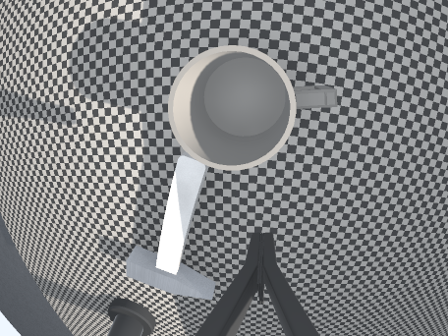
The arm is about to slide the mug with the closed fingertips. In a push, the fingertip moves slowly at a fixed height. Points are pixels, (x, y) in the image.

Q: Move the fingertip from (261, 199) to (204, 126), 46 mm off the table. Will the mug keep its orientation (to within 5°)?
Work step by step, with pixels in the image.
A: In the image, it goes mostly up.
The center of mass is at (247, 100).
The push's line passes left of the center of mass.
Pushing up, left of the center of mass, turns it clockwise.
Answer: No.
